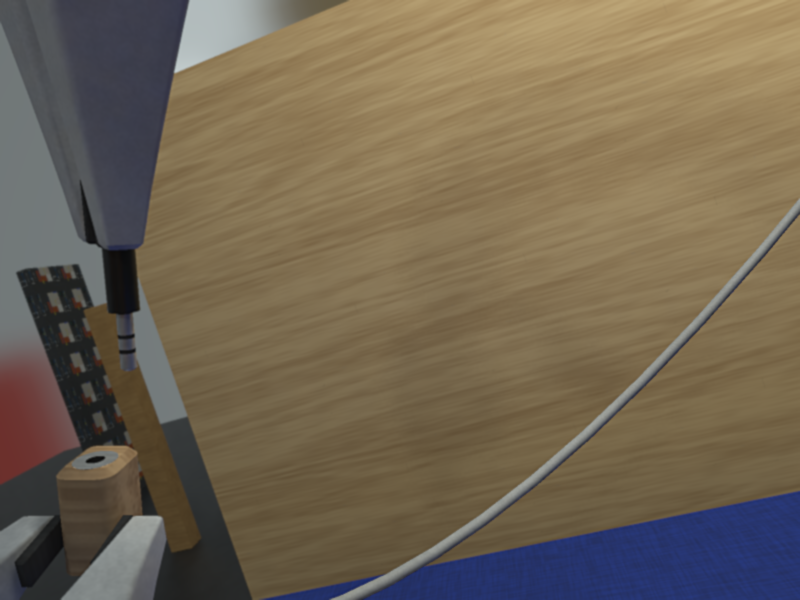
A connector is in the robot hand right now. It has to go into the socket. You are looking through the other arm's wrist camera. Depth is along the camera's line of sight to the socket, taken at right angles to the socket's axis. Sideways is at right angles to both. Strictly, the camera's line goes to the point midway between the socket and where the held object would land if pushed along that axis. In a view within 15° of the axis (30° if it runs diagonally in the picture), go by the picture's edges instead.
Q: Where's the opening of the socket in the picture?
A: (95, 459)
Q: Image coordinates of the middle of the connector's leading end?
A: (129, 369)
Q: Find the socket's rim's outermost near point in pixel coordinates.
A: (95, 463)
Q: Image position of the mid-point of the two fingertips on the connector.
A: (109, 244)
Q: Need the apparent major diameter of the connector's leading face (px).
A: 12 px
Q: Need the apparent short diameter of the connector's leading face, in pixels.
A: 3 px
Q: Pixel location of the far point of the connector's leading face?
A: (128, 368)
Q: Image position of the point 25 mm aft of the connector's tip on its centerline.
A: (119, 263)
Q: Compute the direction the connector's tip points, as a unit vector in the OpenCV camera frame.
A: [-0.01, 0.98, 0.20]
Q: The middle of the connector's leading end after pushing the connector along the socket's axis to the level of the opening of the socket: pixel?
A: (135, 447)
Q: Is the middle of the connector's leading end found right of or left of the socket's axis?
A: right
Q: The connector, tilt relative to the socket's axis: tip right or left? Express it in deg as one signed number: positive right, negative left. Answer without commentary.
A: 0
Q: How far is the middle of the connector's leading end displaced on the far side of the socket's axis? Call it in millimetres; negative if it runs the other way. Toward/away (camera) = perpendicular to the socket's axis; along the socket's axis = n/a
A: 2.6
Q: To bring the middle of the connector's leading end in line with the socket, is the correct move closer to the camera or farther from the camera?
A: closer
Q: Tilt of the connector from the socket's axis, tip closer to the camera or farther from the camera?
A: farther
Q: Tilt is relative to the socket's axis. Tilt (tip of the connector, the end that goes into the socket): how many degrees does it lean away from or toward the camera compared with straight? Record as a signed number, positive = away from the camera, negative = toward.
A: 2°
